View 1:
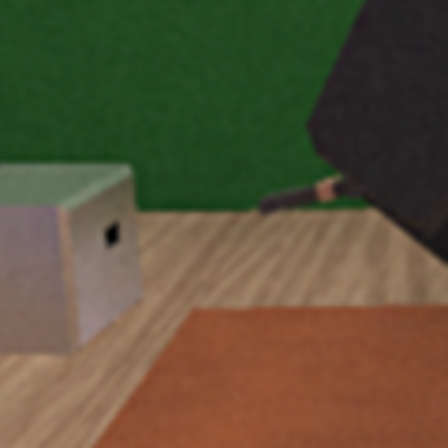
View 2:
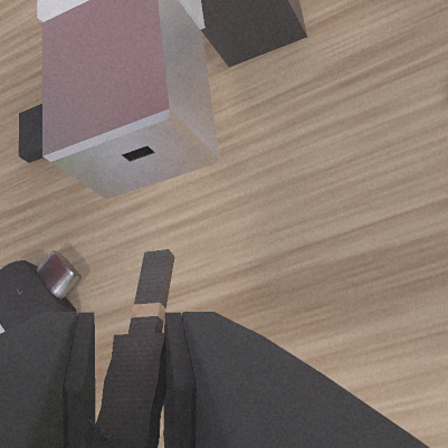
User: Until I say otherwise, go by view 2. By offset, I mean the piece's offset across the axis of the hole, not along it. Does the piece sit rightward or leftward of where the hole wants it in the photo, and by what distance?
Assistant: Rightward, 1.8 mm
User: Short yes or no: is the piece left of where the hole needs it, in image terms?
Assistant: No
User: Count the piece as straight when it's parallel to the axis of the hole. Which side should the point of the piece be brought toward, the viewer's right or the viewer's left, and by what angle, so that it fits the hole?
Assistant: The viewer's left, 14°
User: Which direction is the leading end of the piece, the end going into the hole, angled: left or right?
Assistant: right
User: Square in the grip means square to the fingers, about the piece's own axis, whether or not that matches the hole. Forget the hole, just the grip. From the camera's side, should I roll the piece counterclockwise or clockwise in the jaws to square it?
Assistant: clockwise
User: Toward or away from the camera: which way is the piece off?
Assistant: Toward the camera
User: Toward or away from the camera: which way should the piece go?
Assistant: Away from the camera
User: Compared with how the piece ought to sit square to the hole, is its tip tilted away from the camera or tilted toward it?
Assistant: Away from the camera
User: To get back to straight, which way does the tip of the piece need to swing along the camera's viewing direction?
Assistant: Toward the camera
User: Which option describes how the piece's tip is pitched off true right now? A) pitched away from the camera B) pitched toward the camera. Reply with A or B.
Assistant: A
